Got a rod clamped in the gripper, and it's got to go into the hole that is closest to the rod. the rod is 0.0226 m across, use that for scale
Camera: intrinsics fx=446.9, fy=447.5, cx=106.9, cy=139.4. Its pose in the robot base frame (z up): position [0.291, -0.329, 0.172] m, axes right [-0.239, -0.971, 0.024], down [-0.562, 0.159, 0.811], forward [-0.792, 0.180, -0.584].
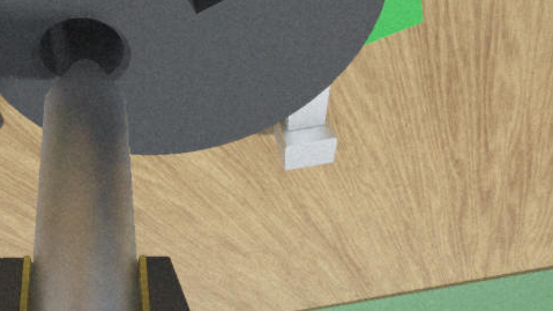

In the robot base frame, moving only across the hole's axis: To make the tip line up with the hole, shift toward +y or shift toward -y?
+y
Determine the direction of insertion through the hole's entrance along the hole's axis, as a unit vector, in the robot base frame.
[0.00, 0.00, -1.00]
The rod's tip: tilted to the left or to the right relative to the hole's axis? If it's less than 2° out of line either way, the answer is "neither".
neither
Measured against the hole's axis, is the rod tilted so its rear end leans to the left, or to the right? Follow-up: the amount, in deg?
0°
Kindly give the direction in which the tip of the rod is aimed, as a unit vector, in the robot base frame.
[0.00, 0.00, -1.00]
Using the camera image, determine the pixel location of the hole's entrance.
(81, 56)
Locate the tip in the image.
(85, 69)
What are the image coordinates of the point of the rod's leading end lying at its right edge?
(100, 70)
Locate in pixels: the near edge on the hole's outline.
(81, 22)
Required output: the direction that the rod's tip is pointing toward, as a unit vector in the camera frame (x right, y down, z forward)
[-0.03, -0.81, 0.58]
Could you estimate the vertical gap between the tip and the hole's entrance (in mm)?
5.4 mm
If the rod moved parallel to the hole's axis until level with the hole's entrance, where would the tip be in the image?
(85, 56)
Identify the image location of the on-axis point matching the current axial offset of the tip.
(81, 69)
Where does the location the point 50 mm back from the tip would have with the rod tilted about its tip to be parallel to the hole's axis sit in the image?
(84, 227)
